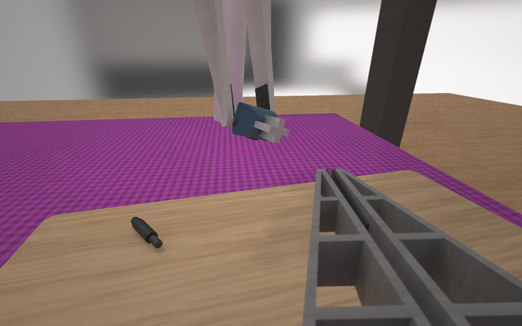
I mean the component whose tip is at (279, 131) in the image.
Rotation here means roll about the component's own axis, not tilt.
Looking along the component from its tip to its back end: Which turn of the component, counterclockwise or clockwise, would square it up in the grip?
counterclockwise
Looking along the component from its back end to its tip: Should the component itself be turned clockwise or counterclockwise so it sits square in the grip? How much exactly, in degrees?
16° clockwise
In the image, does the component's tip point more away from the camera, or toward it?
toward
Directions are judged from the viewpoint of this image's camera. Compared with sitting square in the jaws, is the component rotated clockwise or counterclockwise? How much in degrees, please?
16° clockwise
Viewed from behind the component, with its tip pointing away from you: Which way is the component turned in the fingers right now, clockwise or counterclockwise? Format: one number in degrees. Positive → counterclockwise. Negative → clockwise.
+16
